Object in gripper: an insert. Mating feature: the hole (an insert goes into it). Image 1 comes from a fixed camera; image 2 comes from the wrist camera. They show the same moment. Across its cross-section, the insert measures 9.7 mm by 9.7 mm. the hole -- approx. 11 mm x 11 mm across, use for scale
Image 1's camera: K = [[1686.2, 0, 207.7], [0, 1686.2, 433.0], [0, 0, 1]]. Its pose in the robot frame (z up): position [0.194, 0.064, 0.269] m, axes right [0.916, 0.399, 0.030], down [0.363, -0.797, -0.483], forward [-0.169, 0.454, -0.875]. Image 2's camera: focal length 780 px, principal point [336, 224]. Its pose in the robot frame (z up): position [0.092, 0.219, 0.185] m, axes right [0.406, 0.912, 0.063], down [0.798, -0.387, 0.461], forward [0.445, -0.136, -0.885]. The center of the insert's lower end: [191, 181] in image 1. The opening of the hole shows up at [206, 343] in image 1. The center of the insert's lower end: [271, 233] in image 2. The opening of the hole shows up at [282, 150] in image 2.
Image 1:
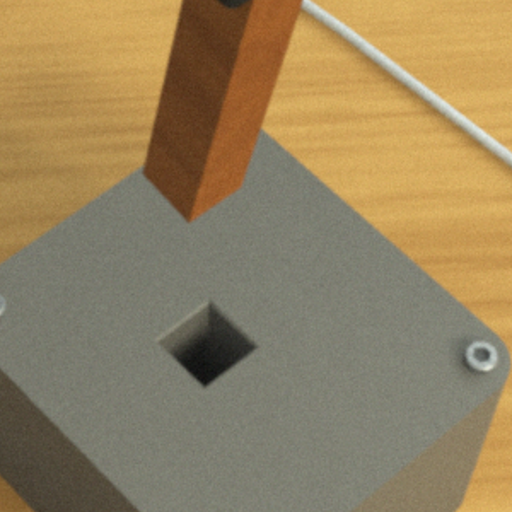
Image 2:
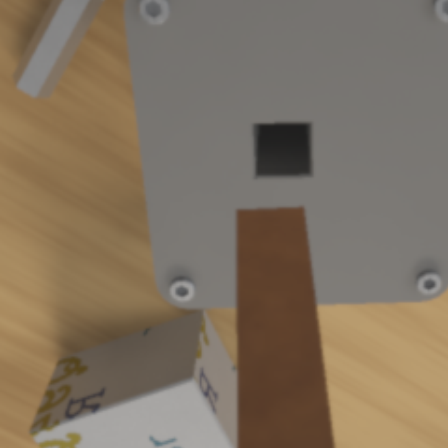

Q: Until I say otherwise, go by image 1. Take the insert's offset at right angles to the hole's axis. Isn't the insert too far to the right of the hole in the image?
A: No

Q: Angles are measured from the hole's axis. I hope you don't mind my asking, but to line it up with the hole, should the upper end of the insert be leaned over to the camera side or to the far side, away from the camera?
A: Far side

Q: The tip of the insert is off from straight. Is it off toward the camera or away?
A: away

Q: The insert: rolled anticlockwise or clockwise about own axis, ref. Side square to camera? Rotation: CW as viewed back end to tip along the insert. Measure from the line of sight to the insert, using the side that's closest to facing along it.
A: Clockwise

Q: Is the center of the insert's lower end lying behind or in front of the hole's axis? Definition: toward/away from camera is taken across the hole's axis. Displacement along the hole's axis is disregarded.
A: Behind

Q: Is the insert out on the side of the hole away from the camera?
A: Yes

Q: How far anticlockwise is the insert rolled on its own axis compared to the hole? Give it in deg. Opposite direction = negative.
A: 0

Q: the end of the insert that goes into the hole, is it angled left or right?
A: left

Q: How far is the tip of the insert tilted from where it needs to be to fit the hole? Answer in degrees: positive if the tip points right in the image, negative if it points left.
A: -8°

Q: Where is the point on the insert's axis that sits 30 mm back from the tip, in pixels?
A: [229, 47]

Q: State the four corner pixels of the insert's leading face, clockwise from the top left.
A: [141, 175], [194, 140], [240, 188], [188, 224]

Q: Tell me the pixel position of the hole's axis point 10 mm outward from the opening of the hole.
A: [208, 308]

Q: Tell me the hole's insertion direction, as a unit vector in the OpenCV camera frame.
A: [-0.03, 0.48, 0.87]

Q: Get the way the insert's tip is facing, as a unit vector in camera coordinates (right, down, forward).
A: [-0.16, 0.41, 0.90]

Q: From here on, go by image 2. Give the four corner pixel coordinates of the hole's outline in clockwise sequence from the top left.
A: [252, 123], [310, 122], [311, 175], [255, 176]

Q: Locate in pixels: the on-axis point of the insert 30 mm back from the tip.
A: [281, 388]

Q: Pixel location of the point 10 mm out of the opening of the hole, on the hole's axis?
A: [282, 170]

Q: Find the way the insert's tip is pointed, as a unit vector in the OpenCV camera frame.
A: [-0.11, -0.59, 0.80]

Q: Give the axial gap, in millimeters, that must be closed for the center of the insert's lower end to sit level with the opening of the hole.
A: 40 mm

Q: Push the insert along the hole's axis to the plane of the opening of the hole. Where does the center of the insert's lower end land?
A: [273, 135]

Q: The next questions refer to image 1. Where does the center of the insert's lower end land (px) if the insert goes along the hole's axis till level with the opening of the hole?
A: [186, 337]

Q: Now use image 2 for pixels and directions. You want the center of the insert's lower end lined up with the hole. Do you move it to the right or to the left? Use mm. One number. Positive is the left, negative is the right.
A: -2

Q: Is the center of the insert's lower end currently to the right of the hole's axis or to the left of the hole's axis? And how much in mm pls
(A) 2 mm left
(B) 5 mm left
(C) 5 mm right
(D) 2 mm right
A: A
